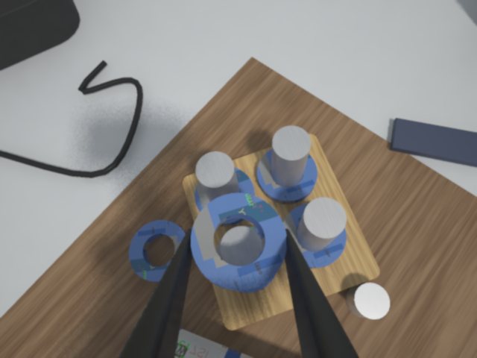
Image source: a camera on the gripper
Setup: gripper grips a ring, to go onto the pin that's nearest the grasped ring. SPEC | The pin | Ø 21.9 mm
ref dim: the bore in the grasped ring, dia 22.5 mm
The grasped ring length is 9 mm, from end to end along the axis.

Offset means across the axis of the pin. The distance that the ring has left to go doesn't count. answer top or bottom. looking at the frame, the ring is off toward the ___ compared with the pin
bottom

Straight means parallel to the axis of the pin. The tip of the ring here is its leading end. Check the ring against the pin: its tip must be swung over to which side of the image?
Right

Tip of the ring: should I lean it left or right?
Right.
